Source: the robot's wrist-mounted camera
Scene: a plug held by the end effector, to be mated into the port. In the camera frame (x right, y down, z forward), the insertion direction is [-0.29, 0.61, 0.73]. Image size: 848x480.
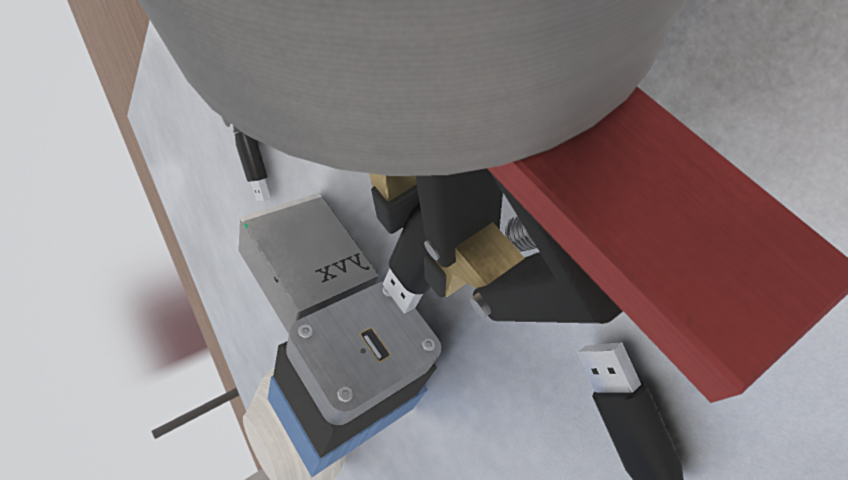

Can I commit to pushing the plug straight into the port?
Yes. It's lined up and straight, so slide it straight in.
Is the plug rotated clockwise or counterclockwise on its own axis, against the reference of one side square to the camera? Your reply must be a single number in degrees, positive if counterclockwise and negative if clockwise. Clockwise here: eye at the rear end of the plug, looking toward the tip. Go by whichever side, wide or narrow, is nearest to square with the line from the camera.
-31.6
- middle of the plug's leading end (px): [398, 296]
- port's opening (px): [375, 344]
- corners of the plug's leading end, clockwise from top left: [382, 284], [393, 279], [415, 308], [404, 314]
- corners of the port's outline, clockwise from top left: [360, 333], [371, 328], [390, 355], [379, 361]
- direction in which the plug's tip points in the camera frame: [-0.31, 0.62, 0.72]
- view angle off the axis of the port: 29.5°
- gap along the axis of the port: 33.0 mm
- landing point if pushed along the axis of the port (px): [375, 344]
